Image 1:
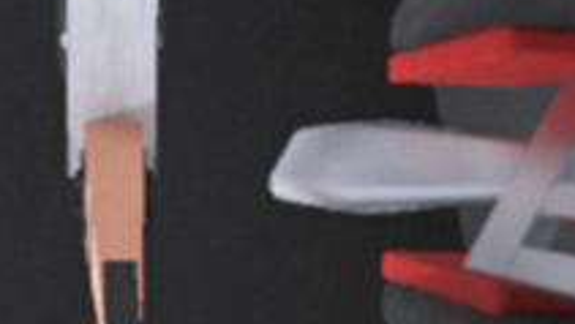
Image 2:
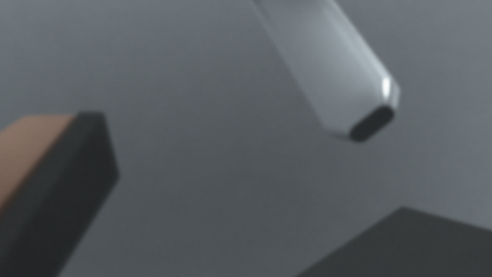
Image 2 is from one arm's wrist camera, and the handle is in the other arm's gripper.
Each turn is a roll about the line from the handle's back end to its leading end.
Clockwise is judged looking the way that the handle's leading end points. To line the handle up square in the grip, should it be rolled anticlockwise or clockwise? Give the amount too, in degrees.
anticlockwise, 28°
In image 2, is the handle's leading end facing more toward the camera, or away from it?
toward
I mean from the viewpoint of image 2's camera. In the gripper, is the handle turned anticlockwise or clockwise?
anticlockwise
